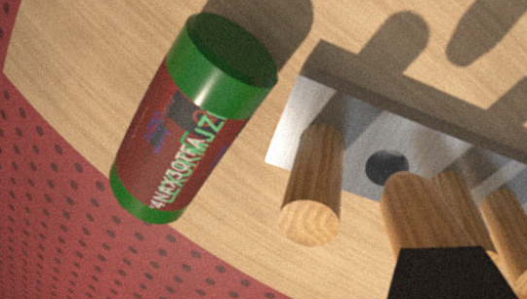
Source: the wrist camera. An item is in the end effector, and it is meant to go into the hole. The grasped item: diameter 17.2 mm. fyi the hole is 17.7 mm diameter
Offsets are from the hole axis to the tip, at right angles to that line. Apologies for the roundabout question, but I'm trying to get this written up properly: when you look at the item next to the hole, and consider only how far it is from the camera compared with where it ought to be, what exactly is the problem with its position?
It's too close to the camera
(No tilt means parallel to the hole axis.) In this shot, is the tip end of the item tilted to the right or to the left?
It's tilted to the left.
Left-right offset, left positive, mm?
-4.4 mm
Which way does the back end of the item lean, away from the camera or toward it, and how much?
Toward the camera, 11 degrees.
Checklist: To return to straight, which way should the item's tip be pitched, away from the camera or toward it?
The tip should be pitched 11° toward the camera.
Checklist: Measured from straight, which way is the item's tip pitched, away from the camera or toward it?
The tip is pitched 11° away from the camera.
